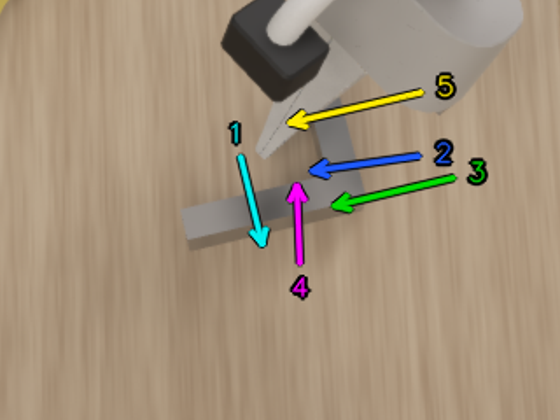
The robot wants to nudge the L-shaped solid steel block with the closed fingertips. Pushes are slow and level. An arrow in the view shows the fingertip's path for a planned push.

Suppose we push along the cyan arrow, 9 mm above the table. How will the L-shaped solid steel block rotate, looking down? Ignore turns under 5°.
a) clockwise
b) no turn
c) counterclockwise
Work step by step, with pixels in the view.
The push goes from [240, 156] to [262, 244].
In the view, it goes mostly down.
The center of mass is at [295, 173].
The push's line passes left of the center of mass.
Pushing down, left of the center of mass, turns it counterclockwise.
Answer: c
